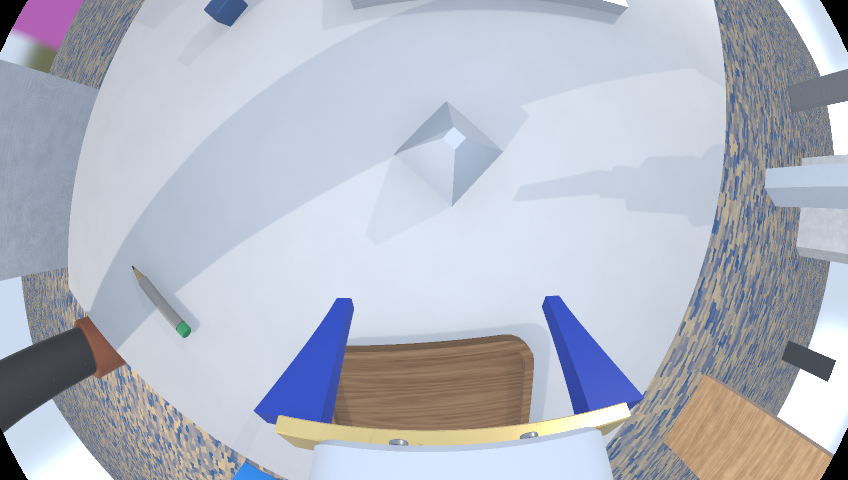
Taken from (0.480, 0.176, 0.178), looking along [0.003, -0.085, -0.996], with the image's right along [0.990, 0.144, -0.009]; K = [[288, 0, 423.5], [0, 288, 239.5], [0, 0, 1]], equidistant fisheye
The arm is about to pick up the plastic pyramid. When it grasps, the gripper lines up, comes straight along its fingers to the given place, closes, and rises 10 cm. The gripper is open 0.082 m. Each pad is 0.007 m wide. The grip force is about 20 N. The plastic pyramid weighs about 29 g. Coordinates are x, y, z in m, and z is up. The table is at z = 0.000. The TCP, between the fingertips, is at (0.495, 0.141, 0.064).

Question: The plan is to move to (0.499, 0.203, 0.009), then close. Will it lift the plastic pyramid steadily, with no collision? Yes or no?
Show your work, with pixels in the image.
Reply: Open fingertips: (396, 174) and (531, 176)
Their height above the table: 0.009 m
Way in: clear.
The fingers overlap it by 0.010 m from their tips.
They meet a corner or a slope.
That's too steep for friction to hold.
Answer: No
